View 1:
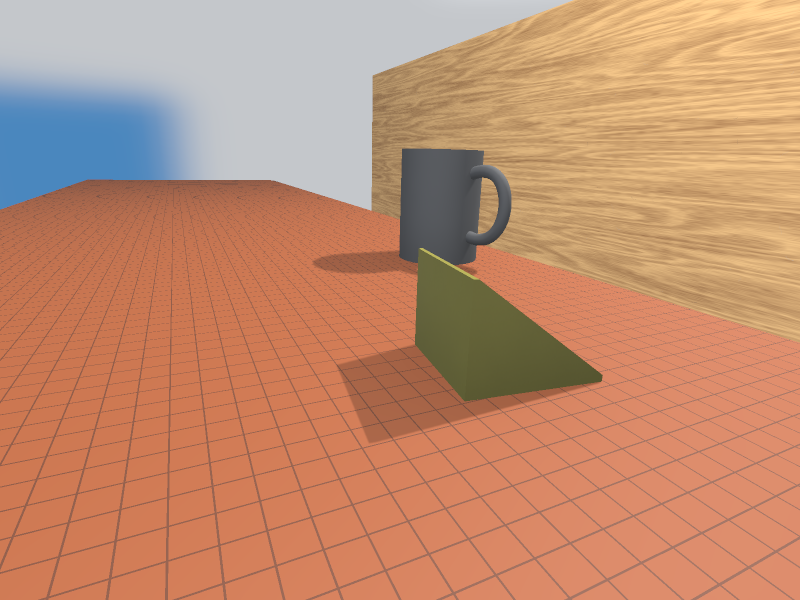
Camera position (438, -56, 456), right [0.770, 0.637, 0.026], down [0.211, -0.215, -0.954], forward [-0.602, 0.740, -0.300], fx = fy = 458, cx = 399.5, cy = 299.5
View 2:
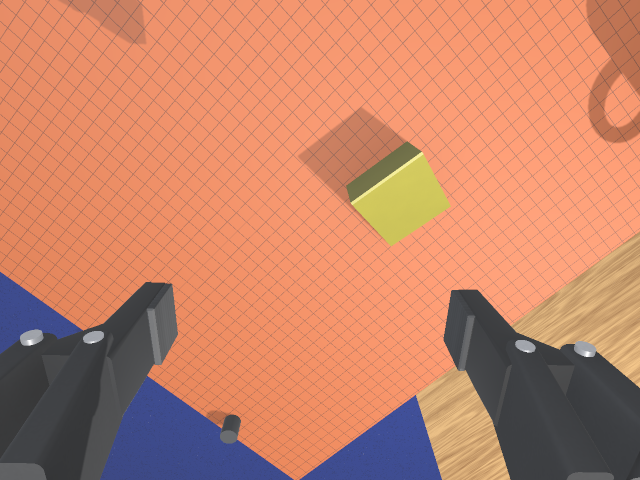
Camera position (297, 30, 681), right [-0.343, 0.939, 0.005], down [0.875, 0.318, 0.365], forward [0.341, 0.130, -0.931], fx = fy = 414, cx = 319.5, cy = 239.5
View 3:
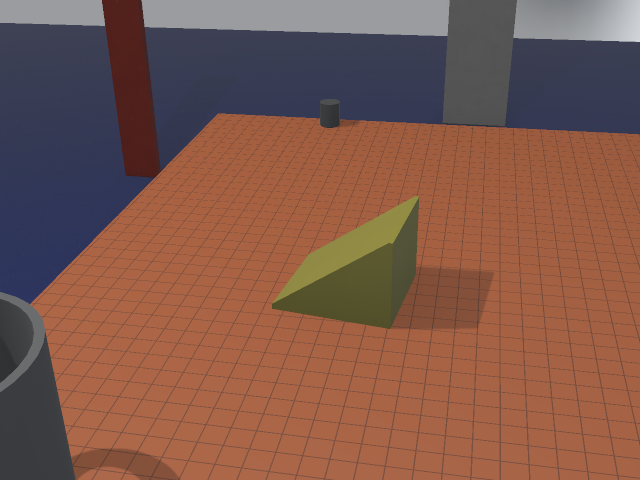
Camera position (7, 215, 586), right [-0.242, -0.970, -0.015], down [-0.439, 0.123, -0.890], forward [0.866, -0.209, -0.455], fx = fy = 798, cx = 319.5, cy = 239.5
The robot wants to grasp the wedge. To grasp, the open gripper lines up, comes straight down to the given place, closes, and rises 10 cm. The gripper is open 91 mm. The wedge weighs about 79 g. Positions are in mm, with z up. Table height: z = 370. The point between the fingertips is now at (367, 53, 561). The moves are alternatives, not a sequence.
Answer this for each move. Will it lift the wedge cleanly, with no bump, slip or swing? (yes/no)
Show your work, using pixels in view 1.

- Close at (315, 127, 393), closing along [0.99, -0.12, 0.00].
Open fingertips: (379, 272) and (518, 313)
Their height above the table: 23 mm
Way in: a finger hits the wedge at (508, 307).
Answer: no

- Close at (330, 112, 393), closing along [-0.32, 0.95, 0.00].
Open fingertips: (415, 336) and (470, 279)
Their height above the table: 23 mm
Way in: clear.
The fingers overlap it by 24 mm from their tips.
They meet a corner or a slope.
That's too steep for friction to hold.
Answer: no
